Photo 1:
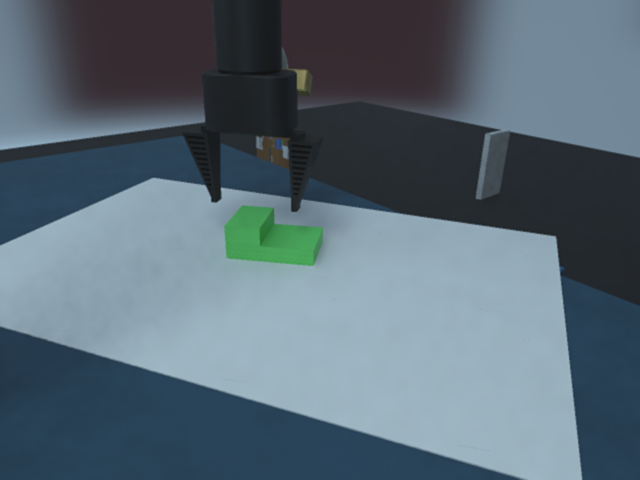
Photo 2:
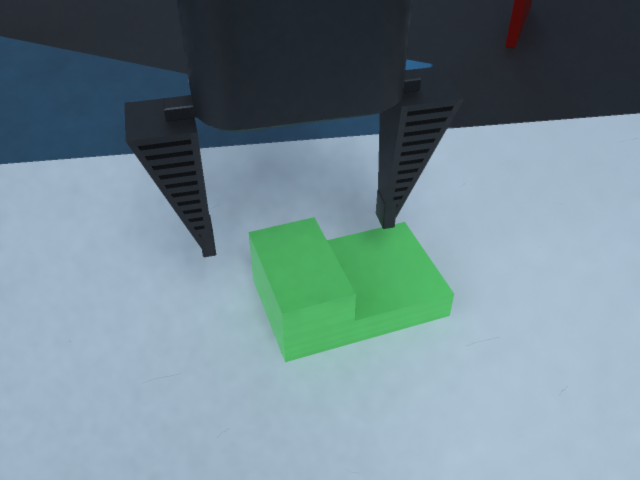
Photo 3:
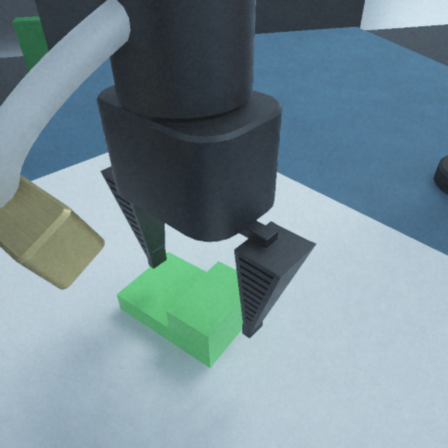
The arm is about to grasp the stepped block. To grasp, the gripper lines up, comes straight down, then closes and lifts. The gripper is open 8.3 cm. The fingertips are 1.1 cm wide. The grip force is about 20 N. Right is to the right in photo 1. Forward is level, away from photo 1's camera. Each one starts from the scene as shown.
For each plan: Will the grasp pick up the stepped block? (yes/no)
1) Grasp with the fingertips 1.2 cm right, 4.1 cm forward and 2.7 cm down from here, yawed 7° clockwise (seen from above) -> no
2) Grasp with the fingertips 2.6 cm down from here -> yes
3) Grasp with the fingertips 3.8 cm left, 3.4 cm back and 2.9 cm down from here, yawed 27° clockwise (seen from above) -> no
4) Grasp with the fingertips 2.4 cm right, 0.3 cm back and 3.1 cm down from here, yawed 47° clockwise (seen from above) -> no
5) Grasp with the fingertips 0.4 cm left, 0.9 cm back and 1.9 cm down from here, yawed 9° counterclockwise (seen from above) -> yes
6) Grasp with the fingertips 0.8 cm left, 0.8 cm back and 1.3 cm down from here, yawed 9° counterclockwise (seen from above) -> yes
